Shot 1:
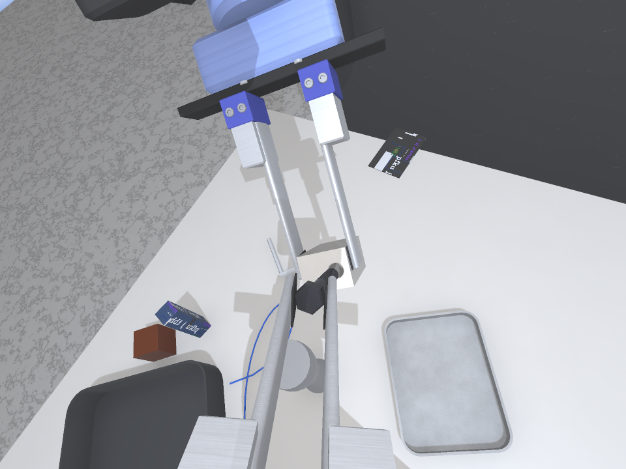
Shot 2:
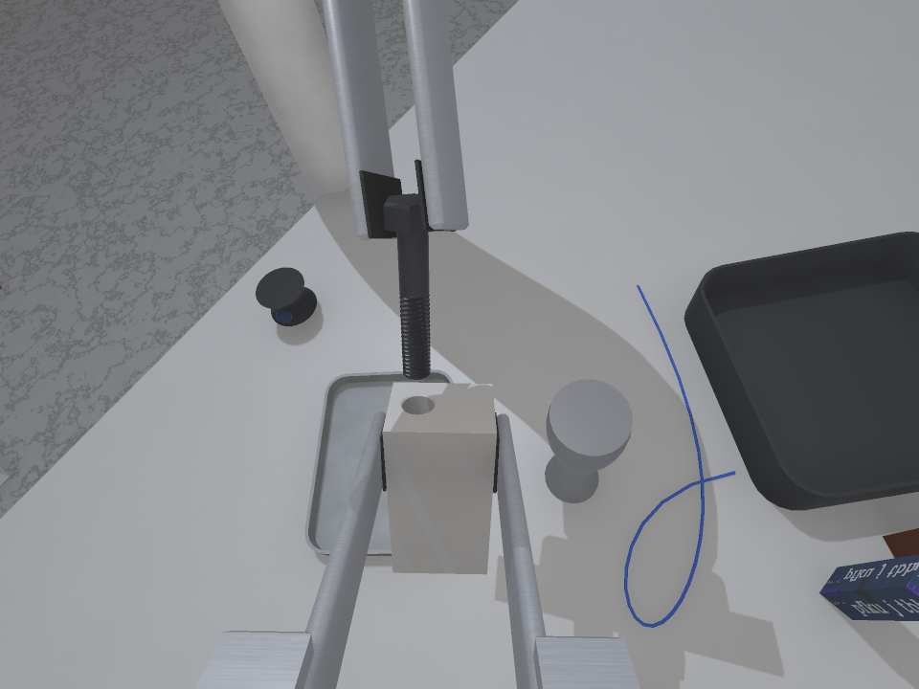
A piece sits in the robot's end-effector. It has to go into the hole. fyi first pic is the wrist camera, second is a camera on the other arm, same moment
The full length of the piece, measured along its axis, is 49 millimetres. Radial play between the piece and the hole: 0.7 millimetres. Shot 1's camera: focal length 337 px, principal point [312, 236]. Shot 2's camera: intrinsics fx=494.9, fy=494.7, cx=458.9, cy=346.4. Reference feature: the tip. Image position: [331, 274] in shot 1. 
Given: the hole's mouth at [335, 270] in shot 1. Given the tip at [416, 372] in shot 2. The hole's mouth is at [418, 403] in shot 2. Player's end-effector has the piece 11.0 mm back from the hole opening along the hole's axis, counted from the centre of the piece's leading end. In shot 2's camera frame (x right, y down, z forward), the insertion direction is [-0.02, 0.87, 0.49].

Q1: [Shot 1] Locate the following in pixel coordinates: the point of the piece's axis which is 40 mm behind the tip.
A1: [313, 294]
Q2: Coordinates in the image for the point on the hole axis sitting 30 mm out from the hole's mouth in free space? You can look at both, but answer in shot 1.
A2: [324, 283]
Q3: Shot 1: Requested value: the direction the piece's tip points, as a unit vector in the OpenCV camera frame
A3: [0.27, -0.12, 0.96]
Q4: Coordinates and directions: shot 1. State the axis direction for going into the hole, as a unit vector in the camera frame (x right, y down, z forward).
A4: [0.27, -0.12, 0.96]
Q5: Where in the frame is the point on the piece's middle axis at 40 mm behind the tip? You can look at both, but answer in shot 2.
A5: [412, 234]
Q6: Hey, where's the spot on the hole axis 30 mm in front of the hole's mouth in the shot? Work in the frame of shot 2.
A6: [415, 312]
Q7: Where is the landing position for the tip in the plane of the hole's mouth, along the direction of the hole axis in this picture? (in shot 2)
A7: [417, 404]
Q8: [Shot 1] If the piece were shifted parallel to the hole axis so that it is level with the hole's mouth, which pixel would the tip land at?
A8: [335, 270]
